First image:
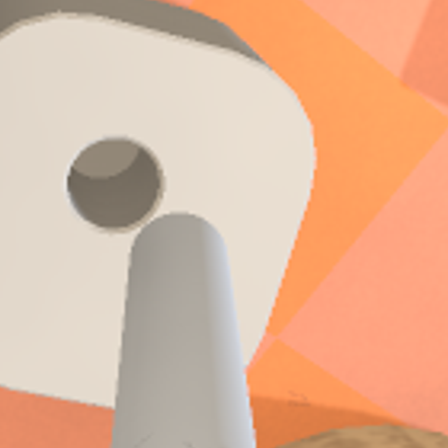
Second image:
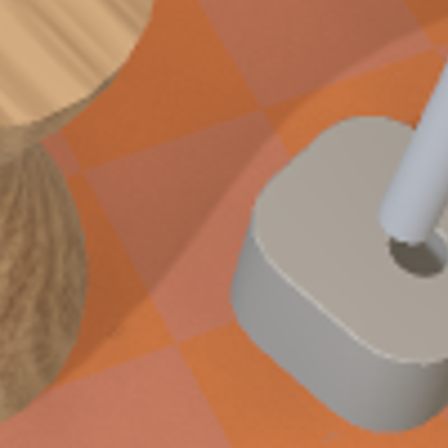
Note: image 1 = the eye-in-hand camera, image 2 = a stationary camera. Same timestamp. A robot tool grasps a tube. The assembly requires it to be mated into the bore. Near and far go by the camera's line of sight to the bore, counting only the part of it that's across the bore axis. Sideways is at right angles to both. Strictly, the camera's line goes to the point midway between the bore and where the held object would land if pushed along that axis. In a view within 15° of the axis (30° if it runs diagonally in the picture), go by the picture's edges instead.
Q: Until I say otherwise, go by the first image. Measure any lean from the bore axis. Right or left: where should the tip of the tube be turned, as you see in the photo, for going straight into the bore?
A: left

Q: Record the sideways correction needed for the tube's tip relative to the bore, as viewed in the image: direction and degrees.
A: Left, 6.1°

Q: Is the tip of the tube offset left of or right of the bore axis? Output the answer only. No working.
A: Right

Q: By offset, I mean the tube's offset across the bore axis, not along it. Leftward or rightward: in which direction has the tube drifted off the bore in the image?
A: Rightward

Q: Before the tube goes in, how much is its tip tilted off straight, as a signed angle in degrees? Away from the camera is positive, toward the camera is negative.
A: +4.5°

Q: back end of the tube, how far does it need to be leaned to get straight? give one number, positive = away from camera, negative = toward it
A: +4.5°

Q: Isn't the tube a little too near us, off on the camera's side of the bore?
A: No

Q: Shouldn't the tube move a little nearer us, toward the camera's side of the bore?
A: Yes
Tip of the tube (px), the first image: (178, 260)
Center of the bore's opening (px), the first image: (114, 185)
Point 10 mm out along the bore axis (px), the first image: (124, 224)
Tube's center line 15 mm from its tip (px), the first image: (180, 332)
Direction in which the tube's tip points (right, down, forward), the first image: [0.01, -0.41, 0.91]
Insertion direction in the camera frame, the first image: [-0.12, -0.44, 0.89]
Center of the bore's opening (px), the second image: (420, 248)
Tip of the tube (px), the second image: (406, 219)
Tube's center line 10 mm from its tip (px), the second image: (428, 174)
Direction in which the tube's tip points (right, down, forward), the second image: [-0.12, 0.71, 0.70]
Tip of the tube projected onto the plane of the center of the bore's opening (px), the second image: (390, 261)
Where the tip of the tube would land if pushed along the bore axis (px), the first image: (161, 214)

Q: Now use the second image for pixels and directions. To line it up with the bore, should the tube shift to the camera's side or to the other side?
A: the other side
